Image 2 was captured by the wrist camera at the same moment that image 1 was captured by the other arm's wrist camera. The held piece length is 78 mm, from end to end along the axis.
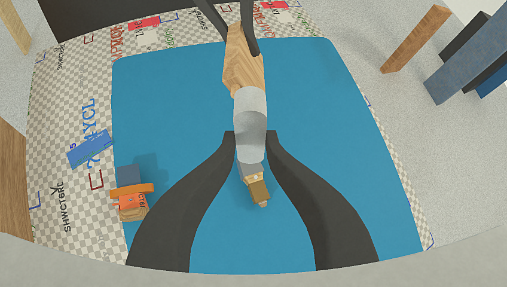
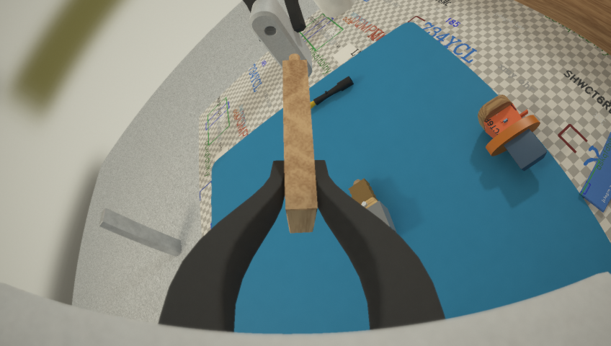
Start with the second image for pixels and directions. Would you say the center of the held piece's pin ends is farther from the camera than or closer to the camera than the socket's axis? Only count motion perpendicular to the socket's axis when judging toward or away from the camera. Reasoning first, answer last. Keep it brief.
The second image: tip at (294, 74), socket at (283, 49)
The first image: tip at (246, 110), socket at (248, 116)
Let g be the gap along the axis, d the offset away from the second image's camera, and s the offset to the right in the second image
s ≈ 6.2 mm
In the second image it looks 13.5 mm out along the axis: 0.64 g + 0.77 d - 0.02 s = 13.5
In the first image it looks 3.7 mm out along the axis: 0.81 g - 0.51 d - 0.29 s = 3.7
Solving: g = 11.8 mm, d = 7.9 mm
Final answer: Farther
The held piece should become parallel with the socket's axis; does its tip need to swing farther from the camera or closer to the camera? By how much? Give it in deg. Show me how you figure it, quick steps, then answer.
If it were straight, the held piece would be seen about 45° from end-on
It's seen about 48° from end-on
Its tail end leans 48 - 45 = 3° farther from the camera, so its tip points closer to the camera
Final answer: Farther, 3°
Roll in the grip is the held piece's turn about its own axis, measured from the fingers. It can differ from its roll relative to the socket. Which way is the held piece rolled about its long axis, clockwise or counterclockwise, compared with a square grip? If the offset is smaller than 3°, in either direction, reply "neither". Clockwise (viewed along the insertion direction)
neither
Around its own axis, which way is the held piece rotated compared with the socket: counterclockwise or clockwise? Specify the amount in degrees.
Clockwise, 26°
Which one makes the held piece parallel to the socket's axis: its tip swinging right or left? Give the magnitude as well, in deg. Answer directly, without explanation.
Right, 2°
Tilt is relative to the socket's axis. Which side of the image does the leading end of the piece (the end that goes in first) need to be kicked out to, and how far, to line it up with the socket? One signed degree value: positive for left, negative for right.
-2°
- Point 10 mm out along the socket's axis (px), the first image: (248, 102)
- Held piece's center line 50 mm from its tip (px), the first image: (246, 60)
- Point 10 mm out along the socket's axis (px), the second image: (282, 61)
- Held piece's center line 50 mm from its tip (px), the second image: (298, 161)
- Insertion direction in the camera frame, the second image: [-0.02, -0.90, 0.44]
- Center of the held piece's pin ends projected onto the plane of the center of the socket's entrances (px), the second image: (294, 60)
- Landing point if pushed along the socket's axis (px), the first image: (246, 126)
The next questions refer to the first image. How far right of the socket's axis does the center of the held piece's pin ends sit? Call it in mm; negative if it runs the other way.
-1.5
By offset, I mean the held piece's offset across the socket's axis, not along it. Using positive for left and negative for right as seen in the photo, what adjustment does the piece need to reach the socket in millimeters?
-1.5 mm
